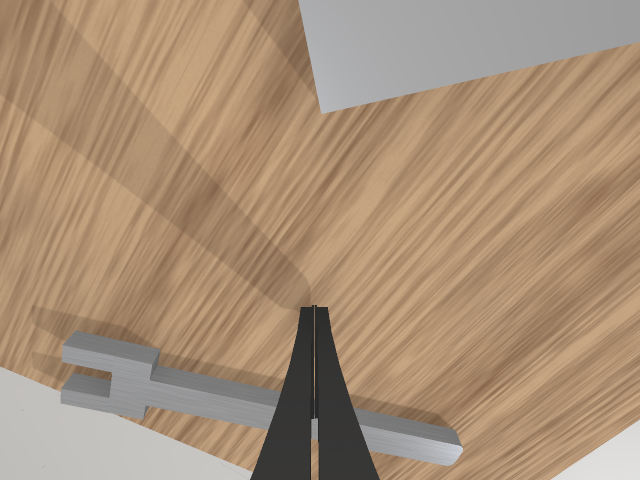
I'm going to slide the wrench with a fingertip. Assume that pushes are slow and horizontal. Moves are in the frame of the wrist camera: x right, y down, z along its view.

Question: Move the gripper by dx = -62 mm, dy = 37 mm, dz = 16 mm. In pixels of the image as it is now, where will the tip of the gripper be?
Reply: (161, 402)

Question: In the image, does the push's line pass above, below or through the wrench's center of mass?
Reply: Above it

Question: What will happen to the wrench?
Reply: It slides, and turns counterclockwise by about 15° (seen from above).

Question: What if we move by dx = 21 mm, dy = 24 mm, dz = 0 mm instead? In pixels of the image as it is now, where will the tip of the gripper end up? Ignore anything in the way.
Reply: (373, 384)
